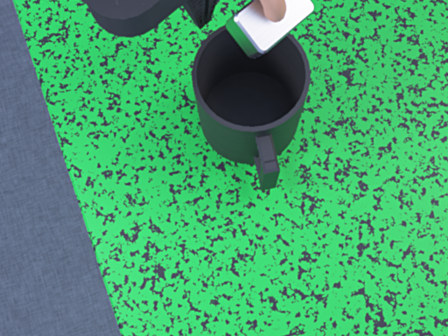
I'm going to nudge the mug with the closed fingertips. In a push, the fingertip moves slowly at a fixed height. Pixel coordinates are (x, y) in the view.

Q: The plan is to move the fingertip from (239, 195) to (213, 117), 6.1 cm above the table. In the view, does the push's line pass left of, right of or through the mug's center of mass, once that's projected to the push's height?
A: Left of it

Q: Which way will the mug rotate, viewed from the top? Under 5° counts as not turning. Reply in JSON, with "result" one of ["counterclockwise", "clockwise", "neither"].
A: {"result": "clockwise"}
